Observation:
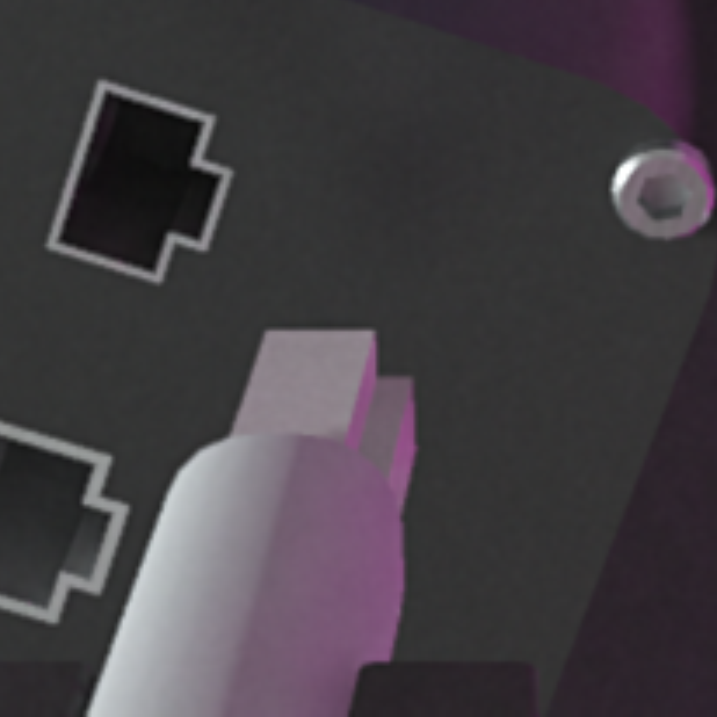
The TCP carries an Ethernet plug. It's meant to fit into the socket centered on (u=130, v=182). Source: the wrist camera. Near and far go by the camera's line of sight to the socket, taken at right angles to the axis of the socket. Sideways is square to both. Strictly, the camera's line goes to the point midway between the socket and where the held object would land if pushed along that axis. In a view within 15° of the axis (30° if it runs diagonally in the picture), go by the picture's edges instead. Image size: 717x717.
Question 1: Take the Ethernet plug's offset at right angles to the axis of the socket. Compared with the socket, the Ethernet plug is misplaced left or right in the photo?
Right
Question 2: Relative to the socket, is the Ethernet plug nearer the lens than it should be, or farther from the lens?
Farther
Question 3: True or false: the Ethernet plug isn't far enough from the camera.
False
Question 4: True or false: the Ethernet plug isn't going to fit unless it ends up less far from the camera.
True
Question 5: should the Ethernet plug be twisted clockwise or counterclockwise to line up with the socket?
clockwise
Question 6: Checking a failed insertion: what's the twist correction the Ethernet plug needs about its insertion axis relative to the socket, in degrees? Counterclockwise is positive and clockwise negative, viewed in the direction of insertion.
-20°
